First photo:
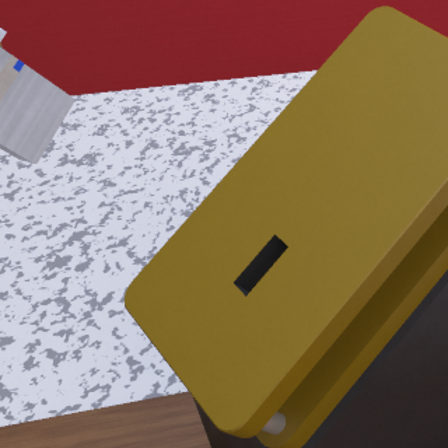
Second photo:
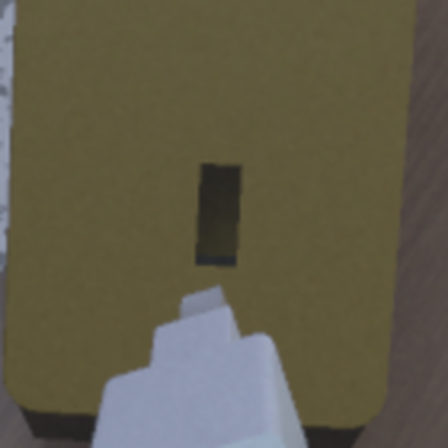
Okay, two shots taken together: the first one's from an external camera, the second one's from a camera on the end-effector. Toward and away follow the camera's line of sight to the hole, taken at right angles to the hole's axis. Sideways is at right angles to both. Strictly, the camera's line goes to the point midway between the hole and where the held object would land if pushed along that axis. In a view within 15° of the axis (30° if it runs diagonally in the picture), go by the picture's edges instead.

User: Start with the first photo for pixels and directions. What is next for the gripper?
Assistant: Twist the held object 20.9° clockwise, as seen from its tail end. Then guide it straight in.
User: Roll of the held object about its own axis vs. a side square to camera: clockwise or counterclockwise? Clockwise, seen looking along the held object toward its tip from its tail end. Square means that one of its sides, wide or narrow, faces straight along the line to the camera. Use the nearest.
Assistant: counterclockwise
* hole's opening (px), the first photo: (260, 264)
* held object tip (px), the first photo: (49, 130)
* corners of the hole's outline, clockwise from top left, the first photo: (275, 233), (288, 246), (246, 296), (233, 282)
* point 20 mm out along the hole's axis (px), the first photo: (208, 231)
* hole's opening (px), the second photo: (218, 215)
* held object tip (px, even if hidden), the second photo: (220, 347)
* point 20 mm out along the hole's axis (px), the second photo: (218, 248)
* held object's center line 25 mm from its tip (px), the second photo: (220, 428)
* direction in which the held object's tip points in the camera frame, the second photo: [0.00, -0.19, 0.98]
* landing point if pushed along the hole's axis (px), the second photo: (221, 215)
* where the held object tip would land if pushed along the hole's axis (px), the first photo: (261, 265)
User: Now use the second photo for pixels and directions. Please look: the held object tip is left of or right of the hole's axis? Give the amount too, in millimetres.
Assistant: 0 mm
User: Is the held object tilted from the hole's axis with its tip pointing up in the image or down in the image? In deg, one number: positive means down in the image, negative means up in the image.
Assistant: 0.0
